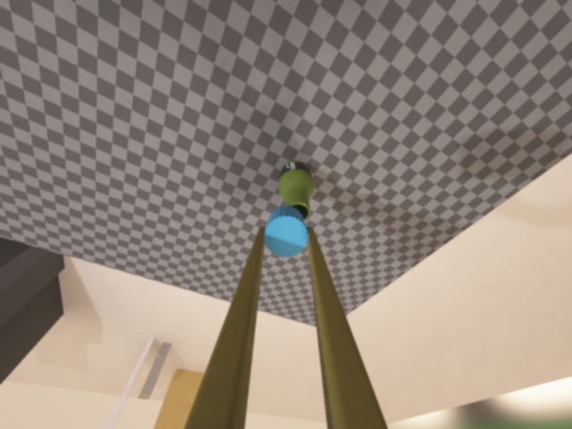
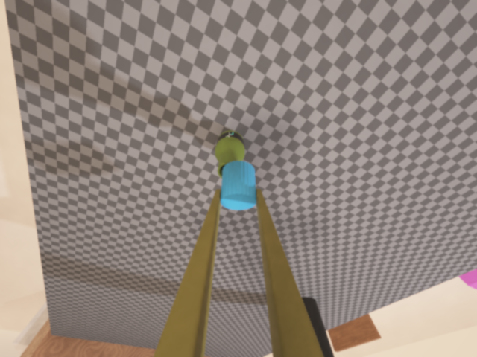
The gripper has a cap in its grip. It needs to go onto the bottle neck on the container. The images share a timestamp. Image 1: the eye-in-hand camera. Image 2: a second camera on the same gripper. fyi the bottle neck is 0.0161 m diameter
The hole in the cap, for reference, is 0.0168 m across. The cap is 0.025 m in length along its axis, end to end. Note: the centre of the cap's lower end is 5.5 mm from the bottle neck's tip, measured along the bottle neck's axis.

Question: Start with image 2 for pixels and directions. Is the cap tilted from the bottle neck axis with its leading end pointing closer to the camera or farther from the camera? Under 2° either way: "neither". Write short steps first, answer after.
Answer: If it were straight, the cap would be seen about 31° from end-on
It's seen about 53° from end-on
Its rear end leans 53 - 31 = 22° farther from the camera, so its leading end points closer to the camera
=> Closer

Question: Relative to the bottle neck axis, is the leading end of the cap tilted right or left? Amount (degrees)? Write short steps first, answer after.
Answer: Leading end at (238, 171)
20 mm back along its center line: (238, 195)
If it were straight, that would be at (238, 187)
The difference has a component of 0.4 px right
At about 1.59 px/mm, that's 0.4 / 1.59 = 0.3 mm
Its rear end leans asin(0.3 / 20) = 1° that way, so its leading end points left
=> Left, 1°

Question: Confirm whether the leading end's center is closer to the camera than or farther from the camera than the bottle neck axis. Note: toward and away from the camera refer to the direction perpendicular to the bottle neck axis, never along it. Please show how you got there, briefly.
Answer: Image 2: leading end at (238, 171), bottle neck at (228, 171)
Image 1: leading end at (285, 223), bottle neck at (298, 213)
Let g be the gap along the axis, d the offset away from image 2's camera, and s the offset to the right in image 2
s ≈ 7.6 mm
In image 2 it looks -1.3 mm out along the axis: 0.52 g + 0.85 d - 0.05 s = -1.3
In image 1 it looks 5.8 mm out along the axis: 0.58 g - 0.8 d - 0.13 s = 5.8
Solving: g = 5.5 mm, d = -4.5 mm
=> Closer

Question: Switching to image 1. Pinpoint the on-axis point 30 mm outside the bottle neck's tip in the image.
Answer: (300, 246)

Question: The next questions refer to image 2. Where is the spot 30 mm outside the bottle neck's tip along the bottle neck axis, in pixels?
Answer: (225, 197)

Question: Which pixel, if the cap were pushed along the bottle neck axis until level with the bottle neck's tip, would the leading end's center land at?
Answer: (238, 167)

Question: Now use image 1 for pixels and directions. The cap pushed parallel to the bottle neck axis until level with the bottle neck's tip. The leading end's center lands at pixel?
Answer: (285, 218)

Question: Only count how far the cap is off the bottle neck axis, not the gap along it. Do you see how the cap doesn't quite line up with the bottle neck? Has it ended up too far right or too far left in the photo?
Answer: It's ended up too far left.

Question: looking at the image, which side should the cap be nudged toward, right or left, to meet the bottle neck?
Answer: right
